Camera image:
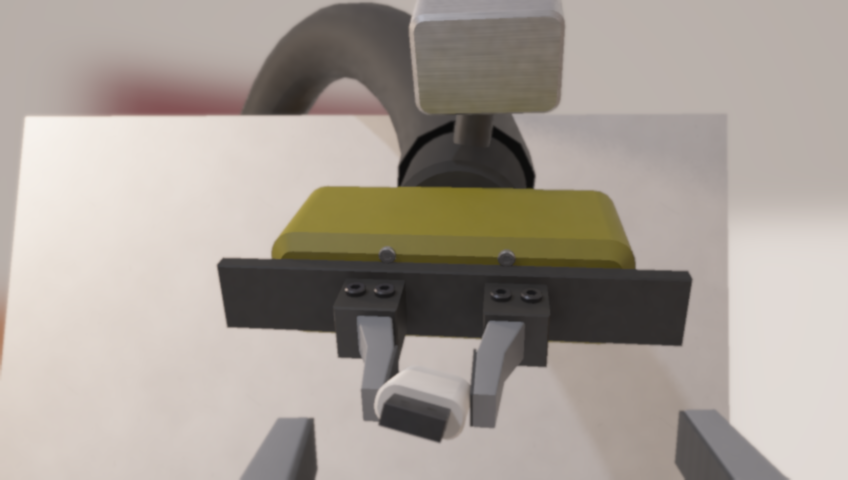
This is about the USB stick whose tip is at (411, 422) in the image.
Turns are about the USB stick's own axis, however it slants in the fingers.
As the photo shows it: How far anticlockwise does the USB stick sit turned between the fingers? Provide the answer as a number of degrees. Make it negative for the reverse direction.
-12
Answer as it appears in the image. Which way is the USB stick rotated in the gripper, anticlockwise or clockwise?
Clockwise
